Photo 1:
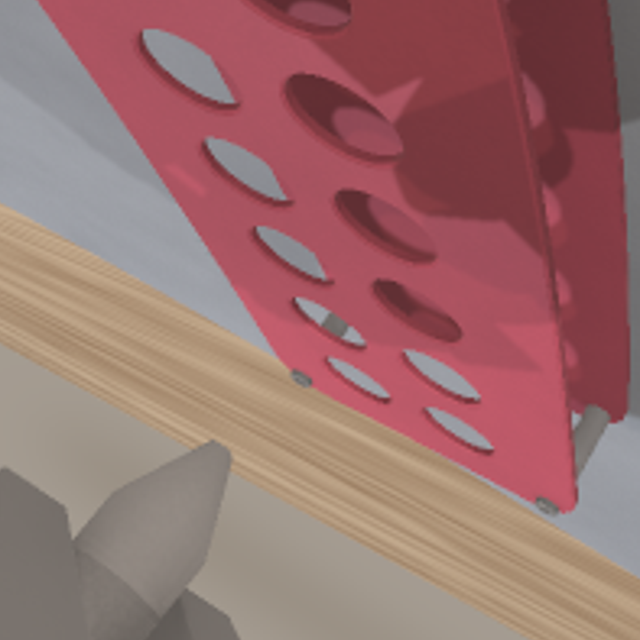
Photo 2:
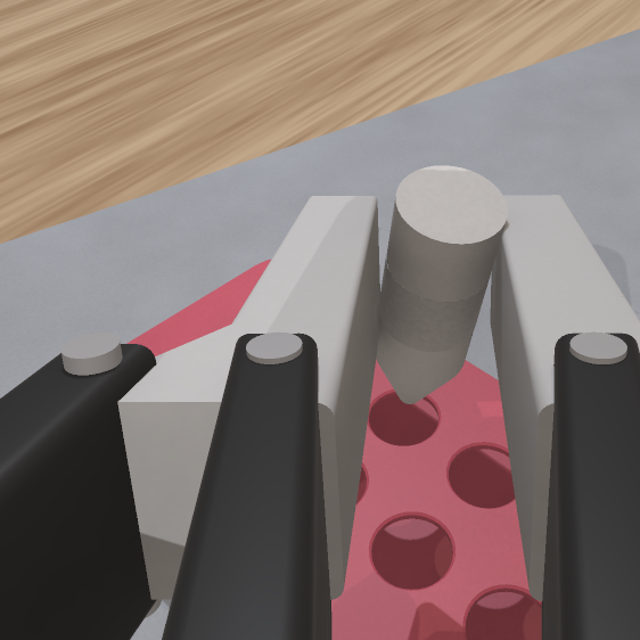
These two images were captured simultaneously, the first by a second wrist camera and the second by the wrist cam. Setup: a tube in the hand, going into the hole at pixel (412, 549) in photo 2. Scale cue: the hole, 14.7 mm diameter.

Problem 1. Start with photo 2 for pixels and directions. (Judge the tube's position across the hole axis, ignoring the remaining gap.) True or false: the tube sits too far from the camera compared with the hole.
True
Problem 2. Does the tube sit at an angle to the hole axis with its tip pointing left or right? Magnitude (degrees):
6.9° left
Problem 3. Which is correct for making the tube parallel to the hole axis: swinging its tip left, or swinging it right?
right
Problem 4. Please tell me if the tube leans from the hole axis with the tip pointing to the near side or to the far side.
far side
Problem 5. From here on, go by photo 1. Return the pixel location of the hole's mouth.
(384, 229)
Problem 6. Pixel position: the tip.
(221, 449)
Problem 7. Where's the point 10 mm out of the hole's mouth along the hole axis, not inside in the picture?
(343, 294)
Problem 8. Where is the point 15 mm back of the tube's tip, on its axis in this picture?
(146, 543)
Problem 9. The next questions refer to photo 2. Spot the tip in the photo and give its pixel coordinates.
(409, 394)
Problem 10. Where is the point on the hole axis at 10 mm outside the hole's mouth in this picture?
(412, 517)
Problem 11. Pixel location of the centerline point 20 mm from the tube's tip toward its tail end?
(426, 318)
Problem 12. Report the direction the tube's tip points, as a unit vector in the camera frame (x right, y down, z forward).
[-0.13, 0.68, 0.72]
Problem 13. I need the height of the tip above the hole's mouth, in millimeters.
33
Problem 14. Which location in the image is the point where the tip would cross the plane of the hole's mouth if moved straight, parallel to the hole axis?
(408, 512)
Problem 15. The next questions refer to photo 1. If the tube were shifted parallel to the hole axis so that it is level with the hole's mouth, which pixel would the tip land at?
(359, 239)
